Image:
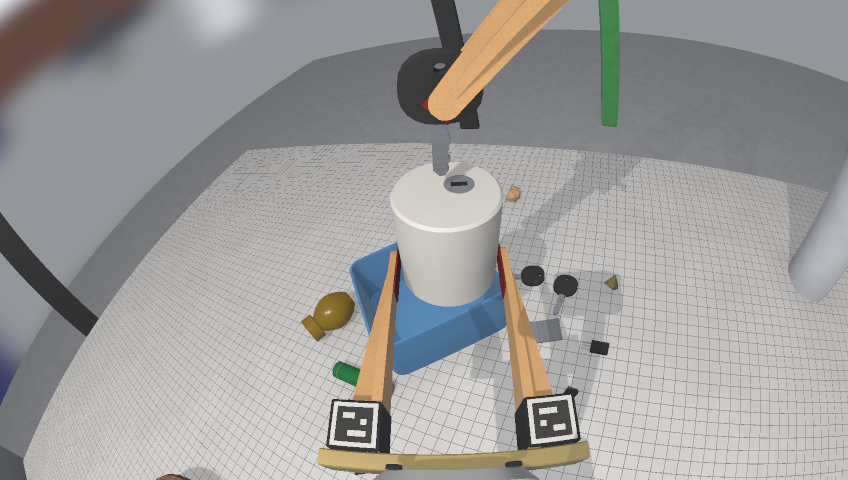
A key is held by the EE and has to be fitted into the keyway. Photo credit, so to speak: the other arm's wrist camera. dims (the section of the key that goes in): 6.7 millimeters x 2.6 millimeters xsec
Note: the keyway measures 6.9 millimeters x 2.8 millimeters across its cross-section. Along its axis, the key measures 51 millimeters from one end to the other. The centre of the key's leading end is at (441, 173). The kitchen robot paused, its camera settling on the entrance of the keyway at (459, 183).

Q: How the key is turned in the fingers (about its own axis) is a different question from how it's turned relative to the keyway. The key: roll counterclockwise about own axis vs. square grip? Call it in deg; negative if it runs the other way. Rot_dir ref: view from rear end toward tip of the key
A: 0
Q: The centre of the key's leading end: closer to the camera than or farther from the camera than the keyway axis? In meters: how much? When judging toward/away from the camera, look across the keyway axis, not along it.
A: 0.0033 m closer
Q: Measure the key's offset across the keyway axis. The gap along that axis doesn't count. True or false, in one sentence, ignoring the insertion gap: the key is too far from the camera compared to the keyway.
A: False, it is not too far from the camera.
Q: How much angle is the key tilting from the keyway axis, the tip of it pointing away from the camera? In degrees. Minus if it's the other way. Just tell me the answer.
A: 11
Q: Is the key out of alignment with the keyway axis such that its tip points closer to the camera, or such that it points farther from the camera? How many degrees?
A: 11° farther
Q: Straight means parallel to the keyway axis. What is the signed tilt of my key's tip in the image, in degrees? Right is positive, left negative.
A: -2°
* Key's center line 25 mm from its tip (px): (440, 121)
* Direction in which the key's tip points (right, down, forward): [0.03, 0.55, 0.83]
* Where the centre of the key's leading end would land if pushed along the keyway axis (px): (442, 189)
